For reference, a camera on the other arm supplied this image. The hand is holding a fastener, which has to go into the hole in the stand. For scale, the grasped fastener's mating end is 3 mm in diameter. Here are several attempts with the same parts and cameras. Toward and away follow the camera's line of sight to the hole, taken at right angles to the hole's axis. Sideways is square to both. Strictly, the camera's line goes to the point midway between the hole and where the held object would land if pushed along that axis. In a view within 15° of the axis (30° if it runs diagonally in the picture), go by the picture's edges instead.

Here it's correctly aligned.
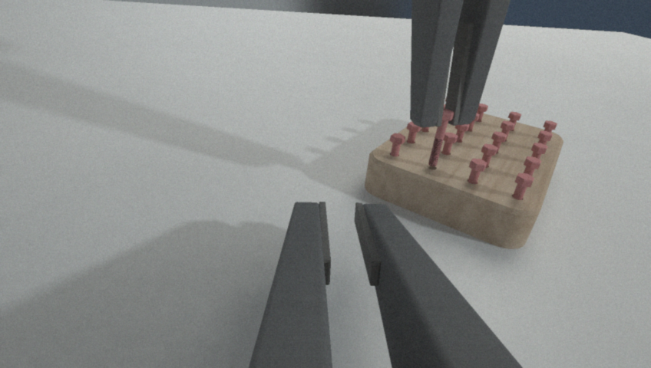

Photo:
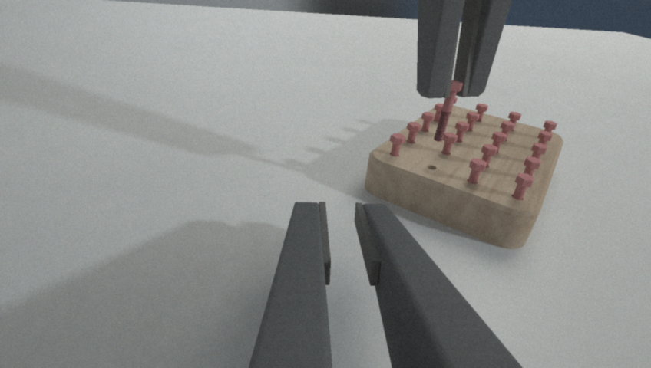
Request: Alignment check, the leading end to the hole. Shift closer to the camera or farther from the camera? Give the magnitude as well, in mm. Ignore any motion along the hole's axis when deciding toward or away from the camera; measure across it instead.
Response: 1.2 mm farther
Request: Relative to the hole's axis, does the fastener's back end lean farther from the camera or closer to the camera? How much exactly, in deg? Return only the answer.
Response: 1° farther
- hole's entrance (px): x=431, y=167
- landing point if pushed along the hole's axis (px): x=430, y=168
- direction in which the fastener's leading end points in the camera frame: [-0.11, 0.86, 0.50]

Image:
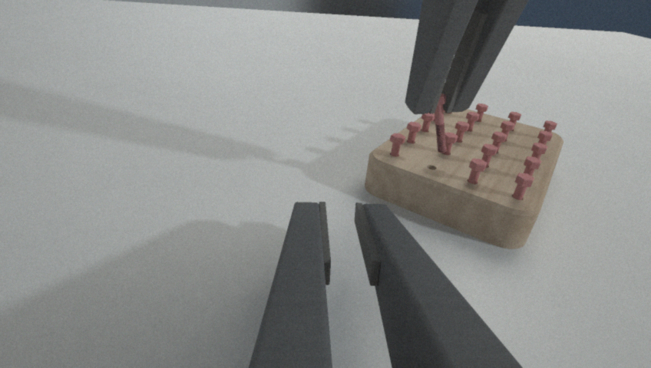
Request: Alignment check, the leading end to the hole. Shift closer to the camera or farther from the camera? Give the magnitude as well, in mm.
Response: 1.4 mm closer
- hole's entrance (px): x=431, y=167
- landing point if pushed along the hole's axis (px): x=437, y=166
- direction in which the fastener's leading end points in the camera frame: [0.22, 0.86, 0.47]

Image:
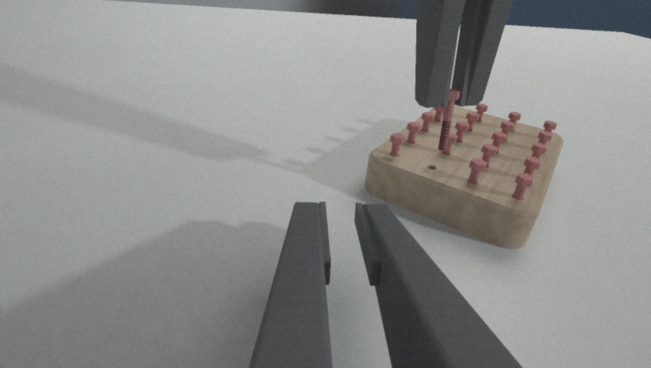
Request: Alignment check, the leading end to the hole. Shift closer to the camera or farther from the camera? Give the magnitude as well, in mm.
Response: 2.3 mm farther
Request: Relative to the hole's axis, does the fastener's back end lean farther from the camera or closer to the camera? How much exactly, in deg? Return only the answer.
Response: 2° farther
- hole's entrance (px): x=431, y=167
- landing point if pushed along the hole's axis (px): x=436, y=171
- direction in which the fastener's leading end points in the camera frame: [0.00, 0.88, 0.47]

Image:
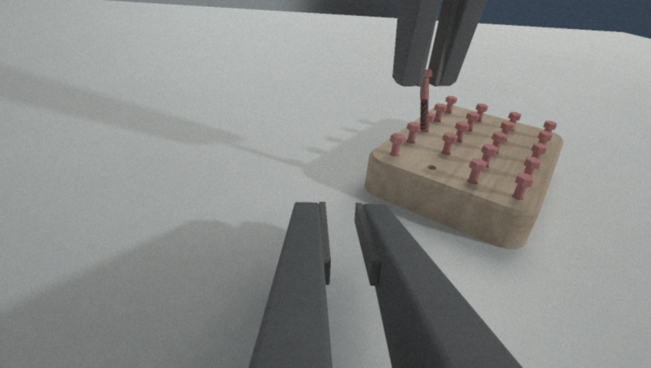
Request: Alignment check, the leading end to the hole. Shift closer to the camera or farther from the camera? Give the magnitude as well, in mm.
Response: 2.6 mm closer
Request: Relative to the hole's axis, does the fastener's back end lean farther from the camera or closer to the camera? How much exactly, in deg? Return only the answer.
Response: 11° farther
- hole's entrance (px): x=431, y=167
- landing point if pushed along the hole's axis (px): x=416, y=160
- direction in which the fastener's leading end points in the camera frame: [0.06, 0.95, 0.29]

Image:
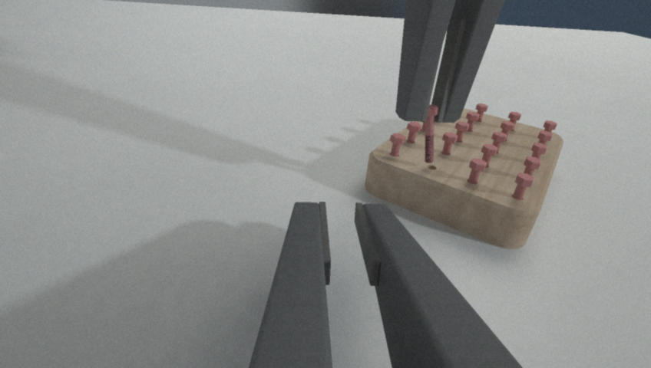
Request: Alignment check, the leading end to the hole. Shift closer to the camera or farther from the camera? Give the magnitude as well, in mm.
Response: 1.1 mm farther
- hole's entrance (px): x=431, y=167
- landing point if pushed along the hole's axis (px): x=427, y=167
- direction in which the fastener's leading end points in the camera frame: [0.12, 0.86, 0.50]

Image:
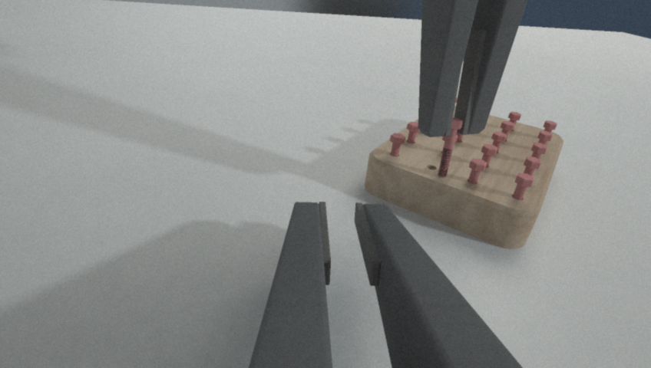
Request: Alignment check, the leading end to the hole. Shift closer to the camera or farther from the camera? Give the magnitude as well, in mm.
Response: 4.7 mm farther
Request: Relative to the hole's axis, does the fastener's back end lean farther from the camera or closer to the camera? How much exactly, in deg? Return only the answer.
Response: 3° farther
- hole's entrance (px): x=431, y=167
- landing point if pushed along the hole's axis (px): x=441, y=176
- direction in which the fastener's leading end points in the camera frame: [-0.06, 0.88, 0.47]

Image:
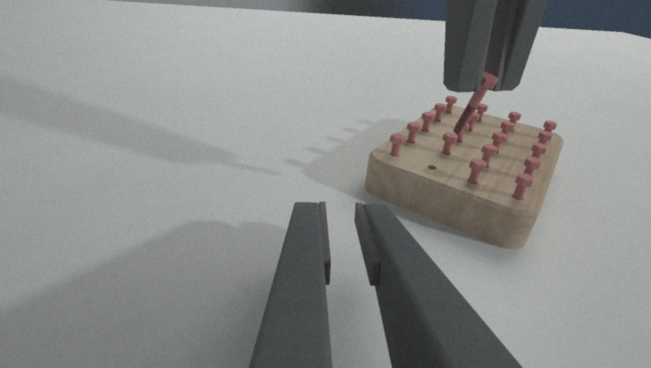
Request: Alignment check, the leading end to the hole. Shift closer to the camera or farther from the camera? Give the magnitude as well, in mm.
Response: 7.8 mm farther
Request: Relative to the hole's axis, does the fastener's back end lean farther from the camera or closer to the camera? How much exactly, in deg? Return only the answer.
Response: 13° closer
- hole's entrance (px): x=431, y=167
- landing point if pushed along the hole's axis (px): x=443, y=181
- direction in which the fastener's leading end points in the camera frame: [-0.19, 0.66, 0.72]
